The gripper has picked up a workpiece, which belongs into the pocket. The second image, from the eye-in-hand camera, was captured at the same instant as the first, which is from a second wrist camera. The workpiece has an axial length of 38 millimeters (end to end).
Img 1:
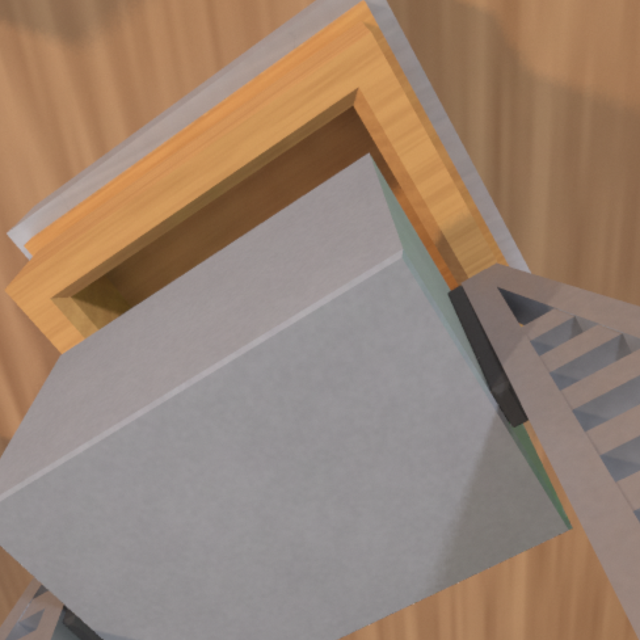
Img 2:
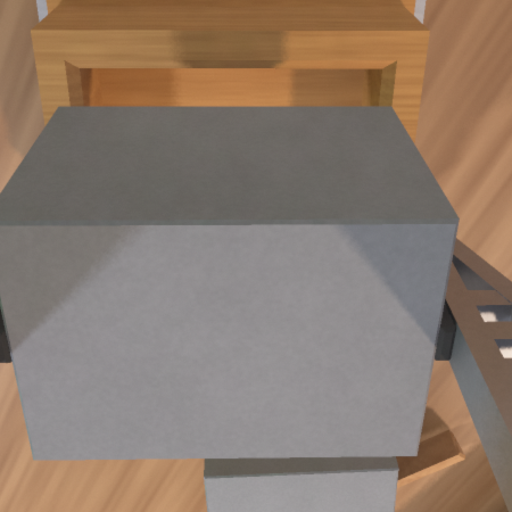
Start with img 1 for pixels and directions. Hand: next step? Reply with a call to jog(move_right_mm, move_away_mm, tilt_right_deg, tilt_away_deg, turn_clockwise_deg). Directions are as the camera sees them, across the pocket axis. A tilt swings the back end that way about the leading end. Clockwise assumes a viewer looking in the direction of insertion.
jog(-1.3, -0.4, 0, 0, 0)
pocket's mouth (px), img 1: (274, 309)
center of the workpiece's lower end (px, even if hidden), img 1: (280, 359)
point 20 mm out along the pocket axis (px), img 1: (270, 364)
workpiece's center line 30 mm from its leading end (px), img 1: (275, 478)
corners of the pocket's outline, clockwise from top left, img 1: (67, 301), (354, 107), (476, 317), (211, 468)
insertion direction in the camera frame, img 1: [-0.01, -0.51, 0.86]
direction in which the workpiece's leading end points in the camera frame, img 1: [-0.01, -0.51, 0.86]
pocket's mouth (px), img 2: (232, 173)
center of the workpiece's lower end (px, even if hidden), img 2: (227, 209)
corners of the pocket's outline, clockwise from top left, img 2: (77, 71), (384, 71), (364, 259), (100, 261)
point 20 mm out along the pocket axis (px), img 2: (231, 222)
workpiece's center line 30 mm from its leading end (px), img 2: (225, 314)
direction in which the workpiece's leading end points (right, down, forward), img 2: [-0.02, -0.51, 0.86]
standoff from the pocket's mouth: 1.74 cm
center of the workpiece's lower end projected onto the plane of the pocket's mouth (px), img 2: (228, 167)
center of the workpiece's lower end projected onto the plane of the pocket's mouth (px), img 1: (282, 312)
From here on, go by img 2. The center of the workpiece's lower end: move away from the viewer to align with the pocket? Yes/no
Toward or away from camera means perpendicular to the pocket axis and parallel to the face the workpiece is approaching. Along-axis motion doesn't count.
yes
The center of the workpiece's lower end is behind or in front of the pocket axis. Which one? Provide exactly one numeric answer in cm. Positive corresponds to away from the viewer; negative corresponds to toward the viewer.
-0.11
